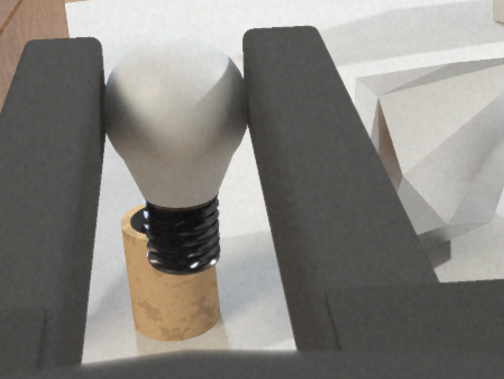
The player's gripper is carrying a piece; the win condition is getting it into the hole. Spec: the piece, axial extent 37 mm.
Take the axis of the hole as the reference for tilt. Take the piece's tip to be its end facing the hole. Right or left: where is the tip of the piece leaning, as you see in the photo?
left
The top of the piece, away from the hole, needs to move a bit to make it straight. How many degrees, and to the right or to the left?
3° to the left
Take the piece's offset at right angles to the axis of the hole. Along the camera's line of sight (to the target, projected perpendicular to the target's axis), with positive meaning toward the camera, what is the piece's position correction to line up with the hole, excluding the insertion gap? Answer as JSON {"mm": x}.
{"mm": -17.6}
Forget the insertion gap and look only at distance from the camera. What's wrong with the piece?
Too close to the camera.
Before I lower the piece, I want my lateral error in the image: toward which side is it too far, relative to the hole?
The right.
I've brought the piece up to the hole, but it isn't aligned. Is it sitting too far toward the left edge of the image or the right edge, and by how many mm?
The right edge, 2.3 mm
